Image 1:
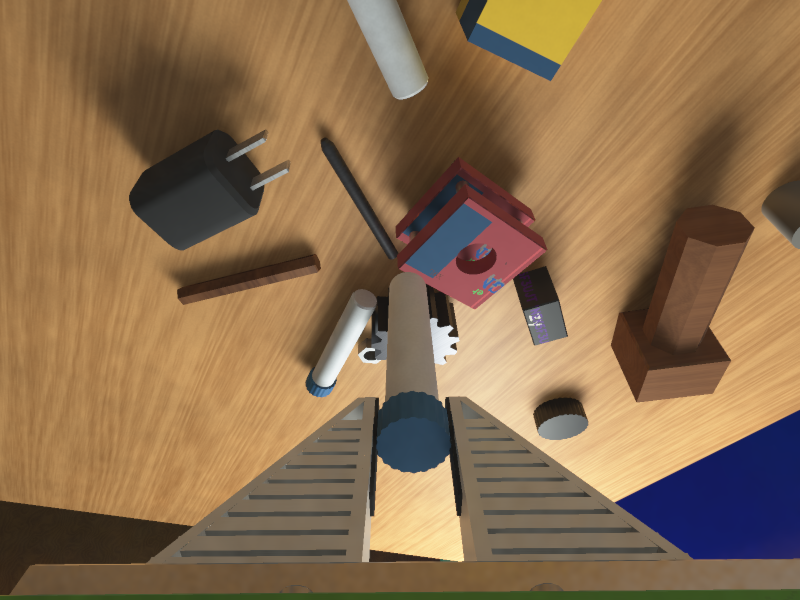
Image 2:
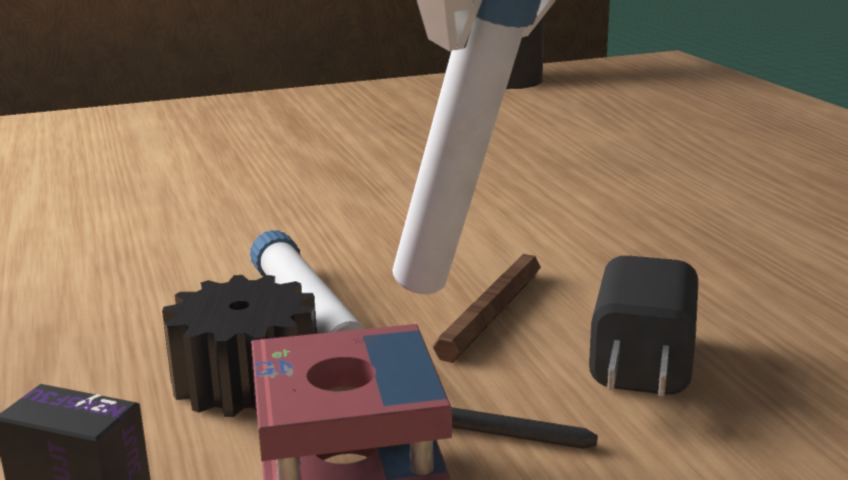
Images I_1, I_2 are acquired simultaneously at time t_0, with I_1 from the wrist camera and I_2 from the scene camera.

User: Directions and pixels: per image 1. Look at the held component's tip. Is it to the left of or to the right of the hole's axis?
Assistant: left
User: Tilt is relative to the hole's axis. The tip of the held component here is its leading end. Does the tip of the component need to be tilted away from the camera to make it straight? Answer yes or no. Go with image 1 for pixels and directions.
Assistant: no
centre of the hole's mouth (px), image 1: (476, 259)
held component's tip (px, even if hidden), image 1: (407, 287)
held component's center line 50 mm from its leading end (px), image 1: (410, 374)
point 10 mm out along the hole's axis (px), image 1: (480, 277)
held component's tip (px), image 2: (418, 279)
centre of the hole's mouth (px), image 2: (341, 373)
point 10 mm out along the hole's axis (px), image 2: (338, 332)
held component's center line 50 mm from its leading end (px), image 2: (474, 84)
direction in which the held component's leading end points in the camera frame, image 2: [-0.23, 0.82, 0.52]
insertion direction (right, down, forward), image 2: [0.02, 0.92, 0.38]
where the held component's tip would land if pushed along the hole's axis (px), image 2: (419, 331)
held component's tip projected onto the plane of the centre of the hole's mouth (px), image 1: (405, 261)
